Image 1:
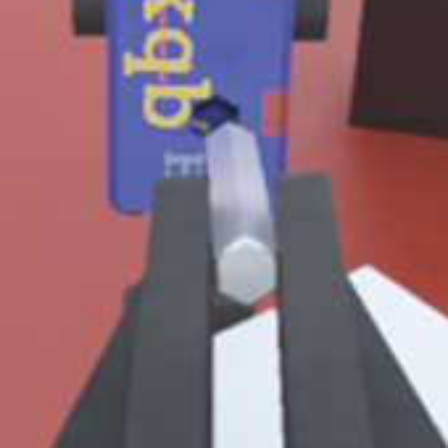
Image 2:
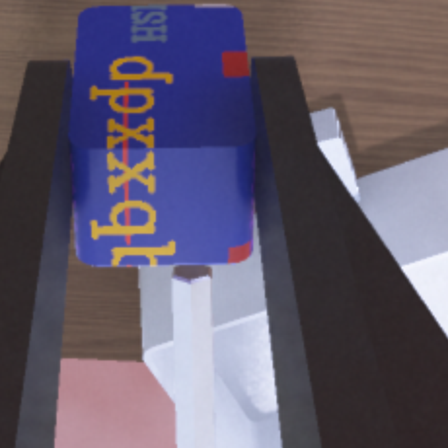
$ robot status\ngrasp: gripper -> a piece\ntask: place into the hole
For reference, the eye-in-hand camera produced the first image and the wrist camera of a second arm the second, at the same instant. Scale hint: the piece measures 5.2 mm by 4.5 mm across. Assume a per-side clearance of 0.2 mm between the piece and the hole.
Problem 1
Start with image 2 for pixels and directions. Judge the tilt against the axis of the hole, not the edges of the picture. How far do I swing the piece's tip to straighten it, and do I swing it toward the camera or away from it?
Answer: 13.8°, toward the camera

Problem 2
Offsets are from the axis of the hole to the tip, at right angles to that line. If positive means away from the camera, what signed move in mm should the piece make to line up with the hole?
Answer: +2 mm

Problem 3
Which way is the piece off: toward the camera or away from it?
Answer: Toward the camera, 2 mm.

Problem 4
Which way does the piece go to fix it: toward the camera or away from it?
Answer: Away from the camera, 2 mm.

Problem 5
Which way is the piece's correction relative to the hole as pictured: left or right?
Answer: Left

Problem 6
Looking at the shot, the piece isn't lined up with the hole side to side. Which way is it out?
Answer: Right
